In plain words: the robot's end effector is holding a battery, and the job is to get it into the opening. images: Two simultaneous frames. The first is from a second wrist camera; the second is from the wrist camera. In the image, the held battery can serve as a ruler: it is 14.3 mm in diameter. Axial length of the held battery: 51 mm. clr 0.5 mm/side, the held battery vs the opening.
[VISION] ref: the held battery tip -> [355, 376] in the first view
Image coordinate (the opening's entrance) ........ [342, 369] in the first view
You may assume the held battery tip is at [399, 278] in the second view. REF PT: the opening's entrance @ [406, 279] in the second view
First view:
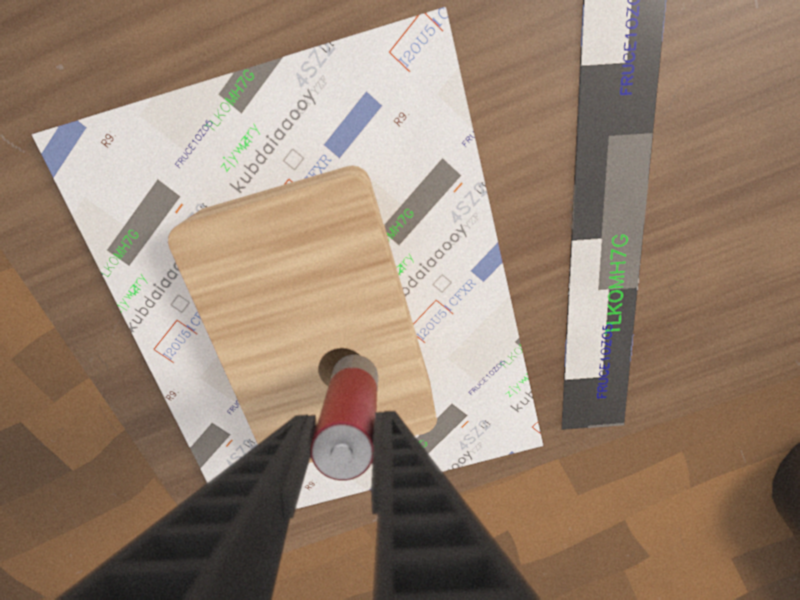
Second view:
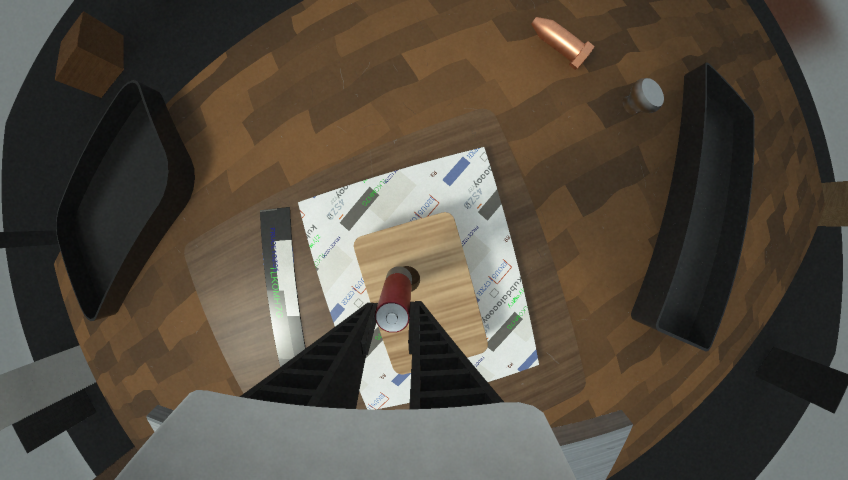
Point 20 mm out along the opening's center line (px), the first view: [338, 403]
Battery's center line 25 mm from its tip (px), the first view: [349, 408]
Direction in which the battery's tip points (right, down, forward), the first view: [-0.02, -0.20, 0.98]
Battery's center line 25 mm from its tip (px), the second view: [396, 295]
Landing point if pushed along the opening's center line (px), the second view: [399, 277]
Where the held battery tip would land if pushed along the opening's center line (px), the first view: [355, 372]
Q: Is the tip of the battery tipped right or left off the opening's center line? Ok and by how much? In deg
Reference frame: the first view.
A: 2.1° right
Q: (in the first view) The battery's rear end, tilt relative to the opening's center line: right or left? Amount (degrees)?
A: 2.1° left
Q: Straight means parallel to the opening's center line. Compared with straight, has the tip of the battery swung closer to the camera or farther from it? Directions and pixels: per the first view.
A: farther
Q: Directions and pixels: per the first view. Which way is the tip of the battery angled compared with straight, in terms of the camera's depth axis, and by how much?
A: Away from the camera, 9.1°
